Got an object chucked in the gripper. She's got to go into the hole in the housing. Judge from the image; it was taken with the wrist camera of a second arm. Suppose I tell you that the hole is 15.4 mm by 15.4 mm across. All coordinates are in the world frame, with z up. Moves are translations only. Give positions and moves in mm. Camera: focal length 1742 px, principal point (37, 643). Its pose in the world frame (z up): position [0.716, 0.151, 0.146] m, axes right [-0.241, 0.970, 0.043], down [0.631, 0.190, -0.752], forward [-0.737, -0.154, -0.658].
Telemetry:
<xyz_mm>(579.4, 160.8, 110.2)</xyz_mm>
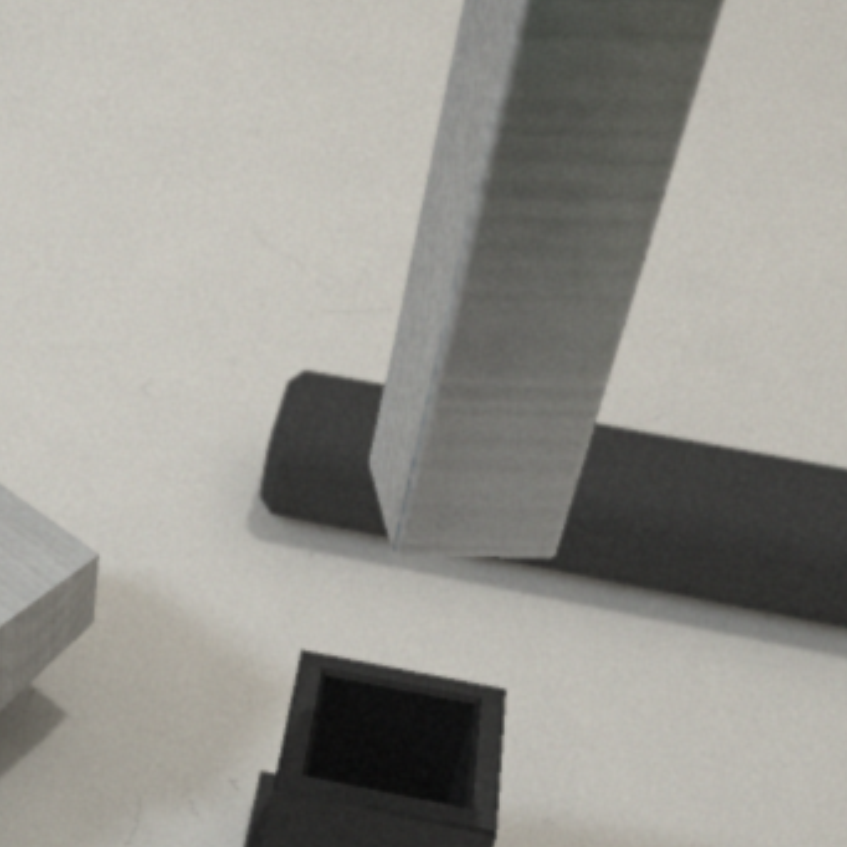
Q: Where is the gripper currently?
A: (579.4, 160.8, 110.2)
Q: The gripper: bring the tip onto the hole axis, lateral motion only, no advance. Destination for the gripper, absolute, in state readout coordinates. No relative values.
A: (585.5, 159.6, 110.2)
